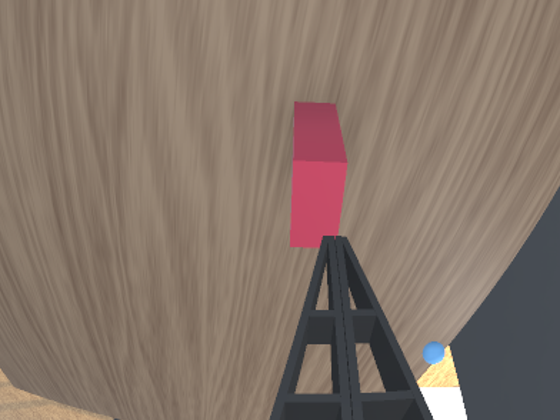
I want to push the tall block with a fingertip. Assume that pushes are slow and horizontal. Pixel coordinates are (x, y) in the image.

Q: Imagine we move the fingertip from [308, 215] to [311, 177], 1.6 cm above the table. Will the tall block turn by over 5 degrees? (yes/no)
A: no
